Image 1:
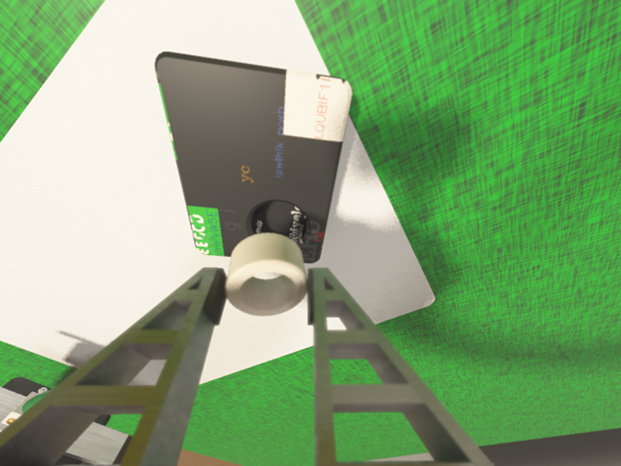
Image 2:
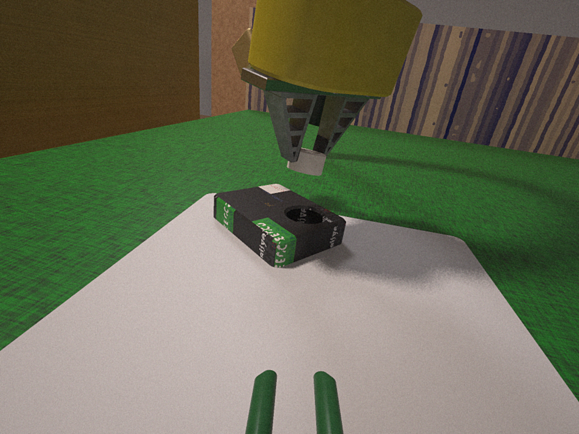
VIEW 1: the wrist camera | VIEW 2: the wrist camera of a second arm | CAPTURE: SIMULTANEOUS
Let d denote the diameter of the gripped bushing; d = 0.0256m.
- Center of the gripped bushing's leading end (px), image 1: (267,261)
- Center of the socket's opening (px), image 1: (278,228)
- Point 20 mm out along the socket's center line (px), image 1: (273,254)
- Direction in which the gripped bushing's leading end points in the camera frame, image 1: [-0.17, -0.57, 0.81]
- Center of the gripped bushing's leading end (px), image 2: (304,170)
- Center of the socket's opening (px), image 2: (305,214)
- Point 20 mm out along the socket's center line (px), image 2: (309,189)
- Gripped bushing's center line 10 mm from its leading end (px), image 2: (307,156)
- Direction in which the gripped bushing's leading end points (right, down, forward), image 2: [-0.22, 0.93, 0.30]
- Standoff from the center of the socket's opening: 32.1 mm
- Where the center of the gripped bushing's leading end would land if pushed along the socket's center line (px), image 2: (298,210)
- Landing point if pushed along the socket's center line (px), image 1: (277,216)
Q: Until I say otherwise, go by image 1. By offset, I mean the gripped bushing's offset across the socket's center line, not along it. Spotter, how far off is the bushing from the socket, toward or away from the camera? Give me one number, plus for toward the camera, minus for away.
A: +6.7 mm
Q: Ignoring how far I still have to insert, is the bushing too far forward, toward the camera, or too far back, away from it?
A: It's too far forward.
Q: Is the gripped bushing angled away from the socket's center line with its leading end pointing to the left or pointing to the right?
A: Left
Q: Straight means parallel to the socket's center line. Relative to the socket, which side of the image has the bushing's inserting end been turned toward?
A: Left
